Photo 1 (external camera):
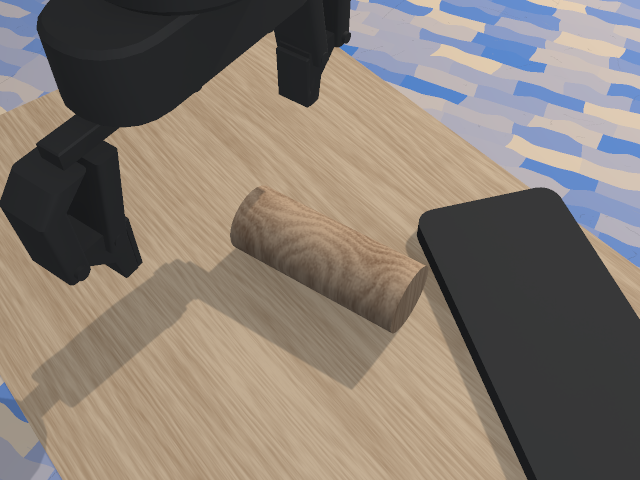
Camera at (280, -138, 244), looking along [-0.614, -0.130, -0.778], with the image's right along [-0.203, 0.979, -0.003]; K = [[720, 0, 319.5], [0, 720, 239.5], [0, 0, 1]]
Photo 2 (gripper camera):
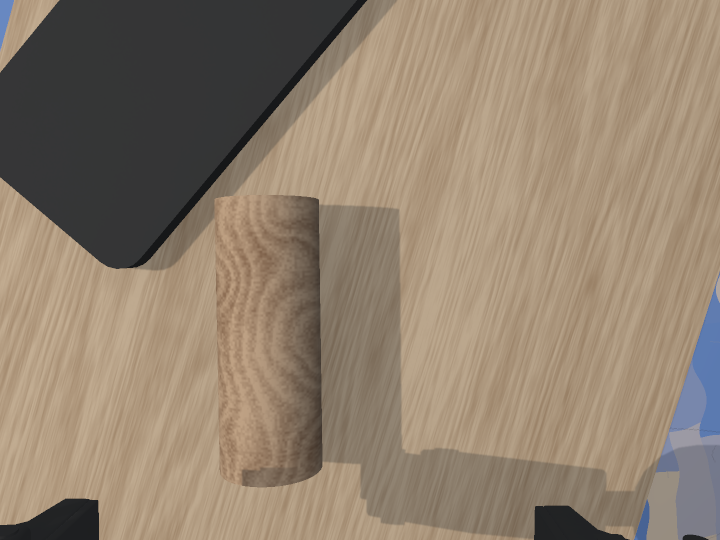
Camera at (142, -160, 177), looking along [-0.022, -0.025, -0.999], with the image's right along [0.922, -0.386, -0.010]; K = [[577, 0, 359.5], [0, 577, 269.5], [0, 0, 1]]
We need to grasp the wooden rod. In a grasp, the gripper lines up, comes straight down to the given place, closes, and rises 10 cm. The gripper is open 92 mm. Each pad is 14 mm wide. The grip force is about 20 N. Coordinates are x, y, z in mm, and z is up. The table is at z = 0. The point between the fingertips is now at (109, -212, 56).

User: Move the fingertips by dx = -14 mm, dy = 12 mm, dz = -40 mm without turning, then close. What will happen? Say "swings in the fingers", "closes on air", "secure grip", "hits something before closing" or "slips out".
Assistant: secure grip
